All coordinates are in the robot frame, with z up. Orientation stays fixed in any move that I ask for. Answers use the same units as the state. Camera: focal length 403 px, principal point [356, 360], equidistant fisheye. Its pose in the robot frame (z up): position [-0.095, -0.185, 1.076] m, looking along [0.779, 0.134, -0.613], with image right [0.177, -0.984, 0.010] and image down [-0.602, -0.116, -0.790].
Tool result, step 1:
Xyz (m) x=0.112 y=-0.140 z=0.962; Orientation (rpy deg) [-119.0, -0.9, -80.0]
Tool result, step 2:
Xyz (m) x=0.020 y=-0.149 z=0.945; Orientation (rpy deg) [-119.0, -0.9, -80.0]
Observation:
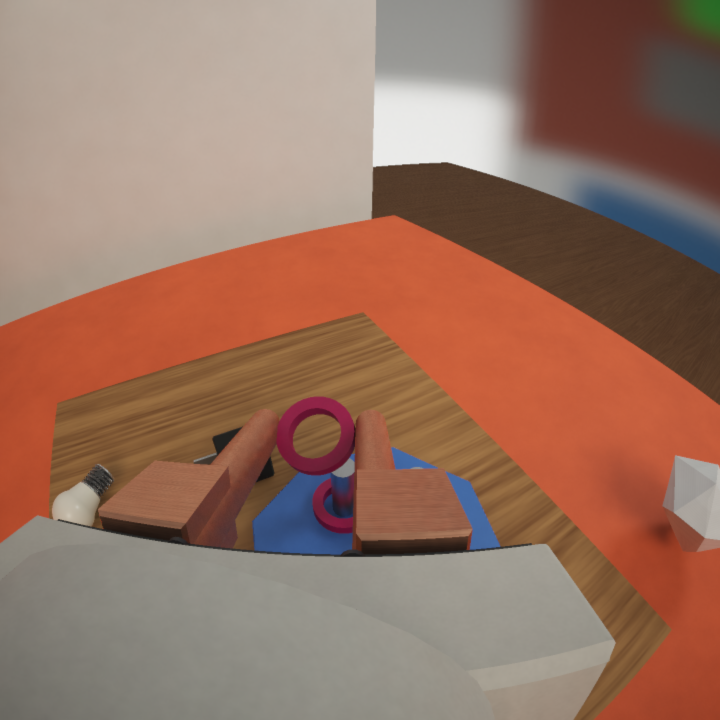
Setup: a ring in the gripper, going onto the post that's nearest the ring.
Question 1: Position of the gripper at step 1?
x=0.112 y=-0.140 z=0.962

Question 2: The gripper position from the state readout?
x=0.020 y=-0.149 z=0.945

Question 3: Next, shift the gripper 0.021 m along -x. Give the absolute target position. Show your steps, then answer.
Now at x=0.020 y=-0.149 z=0.945
Move by x=-0.021 y=0.000 z=0.000
x: 0.020 - 0.021 = -0.001
y: -0.149 + 0.000 = -0.149
z: 0.945 + 0.000 = 0.945
Answer: x=-0.001 y=-0.149 z=0.945
